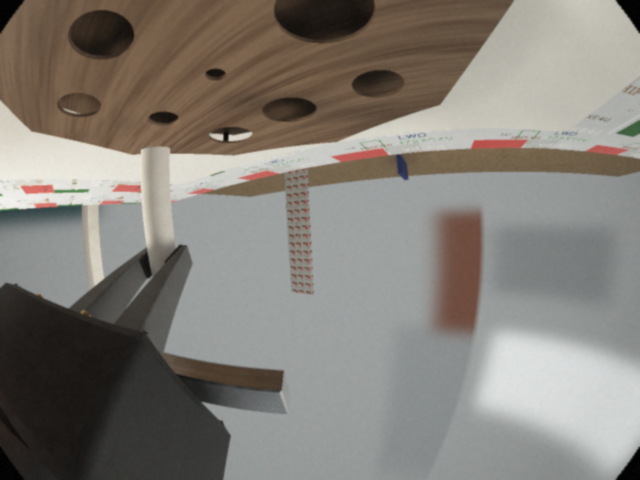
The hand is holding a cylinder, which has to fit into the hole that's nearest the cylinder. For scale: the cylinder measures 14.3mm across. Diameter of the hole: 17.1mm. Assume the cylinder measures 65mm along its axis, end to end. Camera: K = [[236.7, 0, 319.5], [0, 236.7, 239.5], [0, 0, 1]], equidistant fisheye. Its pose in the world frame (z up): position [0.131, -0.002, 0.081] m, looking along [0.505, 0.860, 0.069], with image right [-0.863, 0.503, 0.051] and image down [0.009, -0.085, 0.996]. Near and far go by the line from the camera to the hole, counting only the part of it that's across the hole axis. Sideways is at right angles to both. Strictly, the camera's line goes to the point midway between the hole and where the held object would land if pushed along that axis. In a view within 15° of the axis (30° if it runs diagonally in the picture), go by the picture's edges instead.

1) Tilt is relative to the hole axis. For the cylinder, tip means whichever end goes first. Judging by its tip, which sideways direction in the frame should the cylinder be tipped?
Right
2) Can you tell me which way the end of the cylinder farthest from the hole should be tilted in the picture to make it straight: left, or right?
Left
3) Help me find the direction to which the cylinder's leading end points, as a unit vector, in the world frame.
[-0.12, -0.11, -0.99]
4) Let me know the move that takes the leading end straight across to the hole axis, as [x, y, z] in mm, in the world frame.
[11.4, 6.9, 0.0]
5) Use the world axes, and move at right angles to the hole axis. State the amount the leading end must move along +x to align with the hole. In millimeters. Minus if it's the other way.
+11
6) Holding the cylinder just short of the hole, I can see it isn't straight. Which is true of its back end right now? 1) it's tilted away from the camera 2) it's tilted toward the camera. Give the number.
1
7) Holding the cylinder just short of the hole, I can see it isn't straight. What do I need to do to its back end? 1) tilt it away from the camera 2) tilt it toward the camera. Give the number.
2
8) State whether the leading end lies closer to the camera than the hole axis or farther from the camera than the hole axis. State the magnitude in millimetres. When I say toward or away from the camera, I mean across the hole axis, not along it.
Closer, 13 mm
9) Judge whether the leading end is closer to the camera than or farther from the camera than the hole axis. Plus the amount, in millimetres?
Closer, 13 mm
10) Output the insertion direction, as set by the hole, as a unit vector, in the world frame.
[0.00, 0.00, -1.00]
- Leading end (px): (155, 149)
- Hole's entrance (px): (163, 119)
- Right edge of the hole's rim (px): (178, 119)
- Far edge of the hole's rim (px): (162, 125)
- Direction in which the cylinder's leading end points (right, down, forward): [0.00, -0.97, -0.23]
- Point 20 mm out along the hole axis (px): (159, 154)
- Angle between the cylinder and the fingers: 74°
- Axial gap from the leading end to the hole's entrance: 22 mm
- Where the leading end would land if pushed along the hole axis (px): (160, 107)
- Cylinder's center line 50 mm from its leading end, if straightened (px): (156, 260)
